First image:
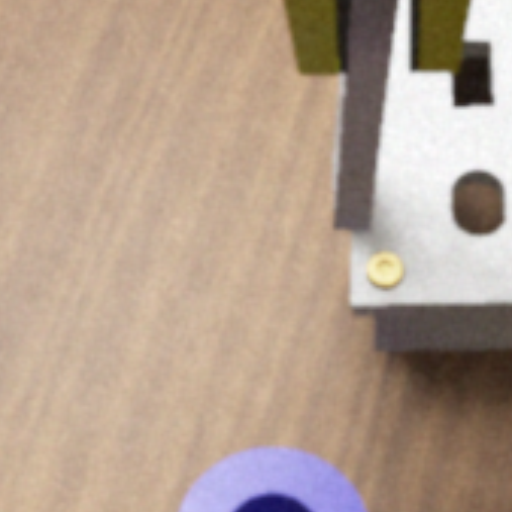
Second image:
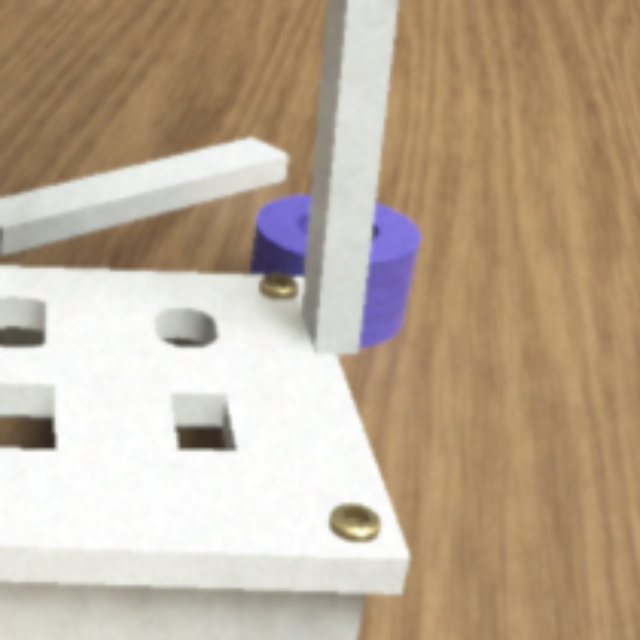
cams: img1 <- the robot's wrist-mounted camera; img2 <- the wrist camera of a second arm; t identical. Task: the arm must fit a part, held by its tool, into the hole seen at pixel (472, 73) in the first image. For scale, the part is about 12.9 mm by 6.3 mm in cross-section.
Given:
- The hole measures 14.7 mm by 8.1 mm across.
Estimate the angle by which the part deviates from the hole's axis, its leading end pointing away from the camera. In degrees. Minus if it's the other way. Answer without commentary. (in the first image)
-1
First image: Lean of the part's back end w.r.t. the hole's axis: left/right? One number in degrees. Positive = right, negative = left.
4
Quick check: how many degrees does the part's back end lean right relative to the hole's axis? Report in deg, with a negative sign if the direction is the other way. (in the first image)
4
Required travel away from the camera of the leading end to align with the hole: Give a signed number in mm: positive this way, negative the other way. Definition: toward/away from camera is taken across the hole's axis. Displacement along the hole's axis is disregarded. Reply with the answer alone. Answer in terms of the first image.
26.3
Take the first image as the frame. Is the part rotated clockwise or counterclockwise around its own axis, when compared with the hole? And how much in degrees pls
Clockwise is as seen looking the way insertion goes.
0°
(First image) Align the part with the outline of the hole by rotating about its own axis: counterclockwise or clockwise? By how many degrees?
0°
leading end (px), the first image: (351, 197)
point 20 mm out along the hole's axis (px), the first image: (478, 8)
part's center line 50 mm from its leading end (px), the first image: (369, 22)
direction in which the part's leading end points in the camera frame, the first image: [-0.16, 0.59, 0.79]
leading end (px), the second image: (328, 332)
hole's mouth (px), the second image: (202, 421)
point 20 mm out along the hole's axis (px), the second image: (218, 290)
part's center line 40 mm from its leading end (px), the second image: (353, 77)
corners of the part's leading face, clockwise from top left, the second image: (300, 311), (341, 310), (357, 353), (314, 355)
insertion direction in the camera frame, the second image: [-0.03, 0.85, 0.53]
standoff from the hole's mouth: 0.5 mm
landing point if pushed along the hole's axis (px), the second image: (328, 335)
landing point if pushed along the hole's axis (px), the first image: (351, 198)
